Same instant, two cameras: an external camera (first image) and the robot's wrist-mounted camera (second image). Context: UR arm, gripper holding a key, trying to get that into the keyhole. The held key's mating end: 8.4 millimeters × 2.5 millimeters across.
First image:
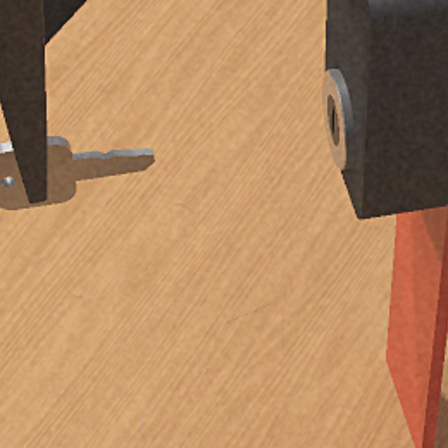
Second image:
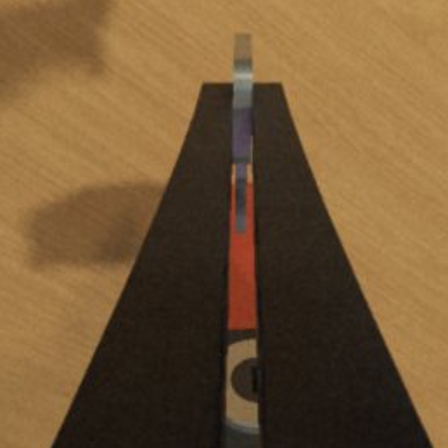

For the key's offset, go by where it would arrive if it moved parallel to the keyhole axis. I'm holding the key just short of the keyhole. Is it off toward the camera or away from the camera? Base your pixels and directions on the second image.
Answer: It's off toward the camera.
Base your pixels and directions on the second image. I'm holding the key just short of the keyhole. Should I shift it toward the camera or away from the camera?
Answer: I should shift it away from the camera.
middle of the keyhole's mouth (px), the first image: (333,120)
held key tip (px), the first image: (153,155)
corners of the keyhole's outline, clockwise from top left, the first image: (332,105), (334,111), (334,135), (331,128)
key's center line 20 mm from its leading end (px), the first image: (81,166)
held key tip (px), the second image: (240,229)
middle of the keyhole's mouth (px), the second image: (256,379)
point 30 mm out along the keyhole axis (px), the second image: (258,295)
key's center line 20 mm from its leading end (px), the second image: (241,154)
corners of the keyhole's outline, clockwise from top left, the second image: (250,365), (260,365), (263,393), (252,393)
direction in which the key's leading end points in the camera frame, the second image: [-0.01, 0.90, 0.44]
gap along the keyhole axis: 52 mm
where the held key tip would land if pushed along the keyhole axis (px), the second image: (240,384)
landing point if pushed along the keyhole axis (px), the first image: (337,126)
